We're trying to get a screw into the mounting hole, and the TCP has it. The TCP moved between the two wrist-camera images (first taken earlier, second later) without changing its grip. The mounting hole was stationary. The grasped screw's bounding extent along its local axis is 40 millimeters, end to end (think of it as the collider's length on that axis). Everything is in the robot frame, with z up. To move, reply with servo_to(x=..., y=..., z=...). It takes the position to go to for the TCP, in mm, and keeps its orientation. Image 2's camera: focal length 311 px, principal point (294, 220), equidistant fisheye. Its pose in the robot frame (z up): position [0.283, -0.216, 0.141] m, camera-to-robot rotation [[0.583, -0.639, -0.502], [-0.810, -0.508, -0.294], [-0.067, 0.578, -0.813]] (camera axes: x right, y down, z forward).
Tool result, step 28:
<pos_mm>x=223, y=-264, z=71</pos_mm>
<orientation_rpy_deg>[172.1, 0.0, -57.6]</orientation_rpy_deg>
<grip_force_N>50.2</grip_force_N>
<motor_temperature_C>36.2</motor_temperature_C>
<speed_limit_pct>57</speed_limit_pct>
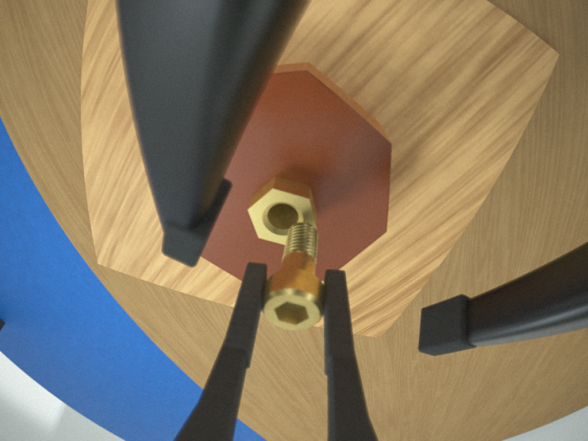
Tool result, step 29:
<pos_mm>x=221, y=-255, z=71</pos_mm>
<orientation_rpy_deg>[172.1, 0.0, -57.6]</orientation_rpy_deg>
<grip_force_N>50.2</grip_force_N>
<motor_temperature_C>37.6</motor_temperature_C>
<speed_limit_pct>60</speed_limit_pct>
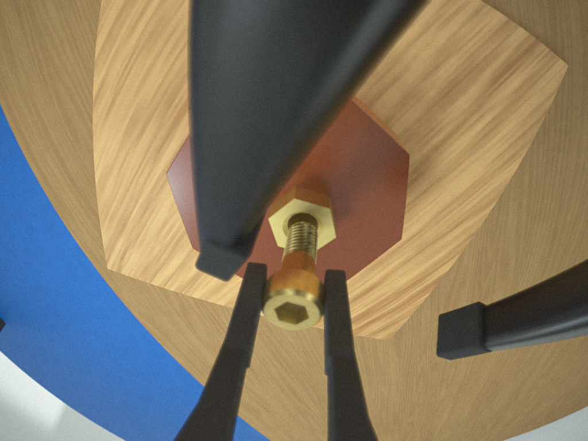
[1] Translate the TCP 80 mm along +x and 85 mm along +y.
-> servo_to(x=301, y=-170, z=71)
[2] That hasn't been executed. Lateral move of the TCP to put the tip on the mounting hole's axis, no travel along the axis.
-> servo_to(x=220, y=-255, z=71)
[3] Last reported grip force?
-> 50.2 N
